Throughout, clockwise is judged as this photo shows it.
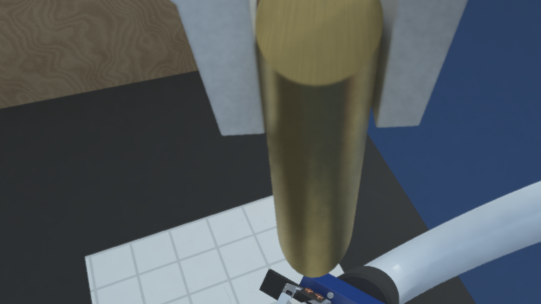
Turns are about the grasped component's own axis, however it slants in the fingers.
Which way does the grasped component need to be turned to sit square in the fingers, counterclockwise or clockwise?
counterclockwise
